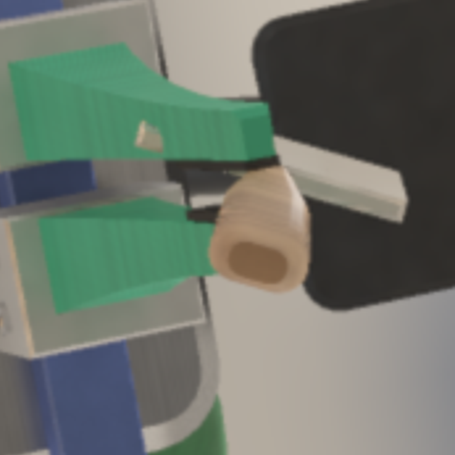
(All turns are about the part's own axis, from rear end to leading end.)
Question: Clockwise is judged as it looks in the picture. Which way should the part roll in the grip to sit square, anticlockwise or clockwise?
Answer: anticlockwise
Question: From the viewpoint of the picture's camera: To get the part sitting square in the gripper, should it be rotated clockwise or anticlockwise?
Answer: anticlockwise
